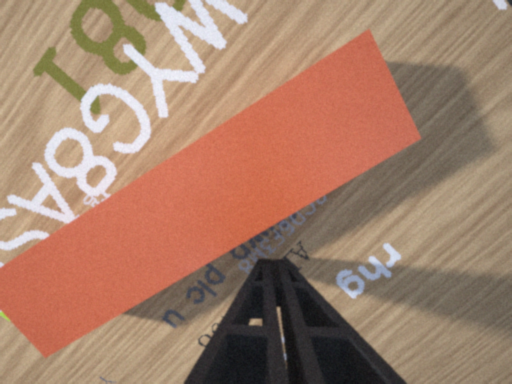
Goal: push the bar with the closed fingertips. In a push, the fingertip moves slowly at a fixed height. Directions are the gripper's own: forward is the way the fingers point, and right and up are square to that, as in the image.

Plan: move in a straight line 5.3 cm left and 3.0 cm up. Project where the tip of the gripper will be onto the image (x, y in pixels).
(145, 196)

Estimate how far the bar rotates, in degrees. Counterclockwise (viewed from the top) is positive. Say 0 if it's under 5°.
-27
